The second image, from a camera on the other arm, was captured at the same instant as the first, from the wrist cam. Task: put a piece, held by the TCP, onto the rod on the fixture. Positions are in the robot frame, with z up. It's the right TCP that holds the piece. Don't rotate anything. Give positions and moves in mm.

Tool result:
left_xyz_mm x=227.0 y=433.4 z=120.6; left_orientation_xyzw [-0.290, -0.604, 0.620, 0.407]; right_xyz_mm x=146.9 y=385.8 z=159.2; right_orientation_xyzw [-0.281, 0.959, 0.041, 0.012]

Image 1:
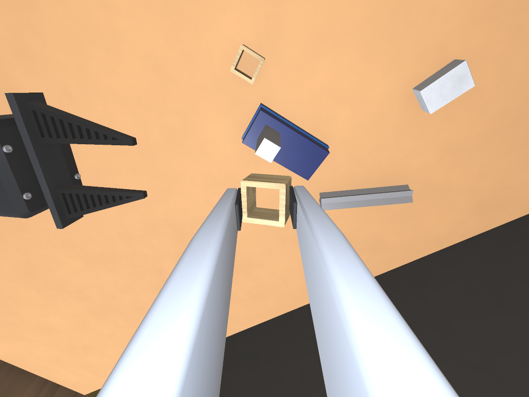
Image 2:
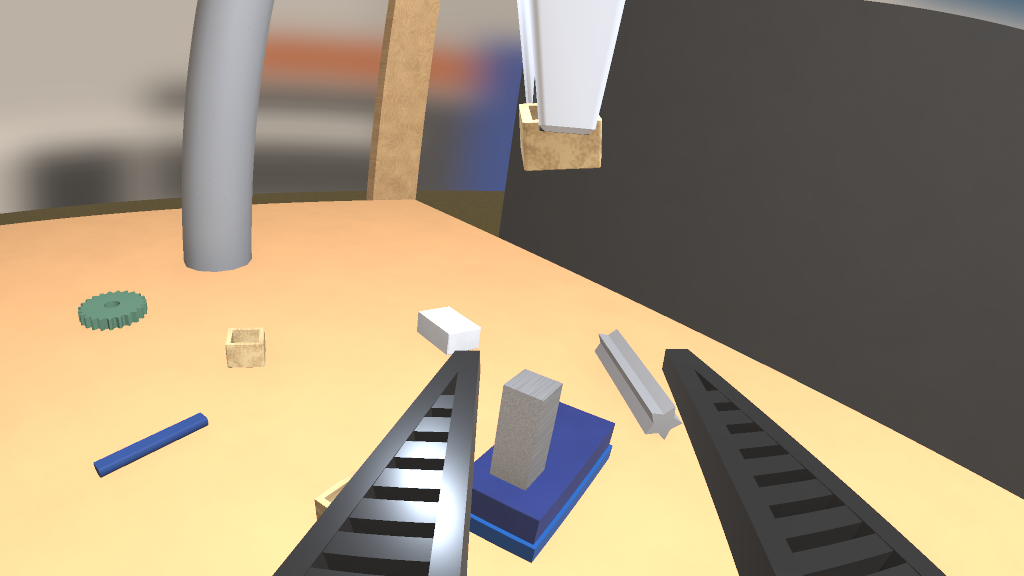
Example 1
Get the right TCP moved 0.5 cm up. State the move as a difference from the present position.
x=0.0 y=0.0 z=5.0

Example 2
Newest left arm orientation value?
[-0.290, -0.604, 0.620, 0.407]
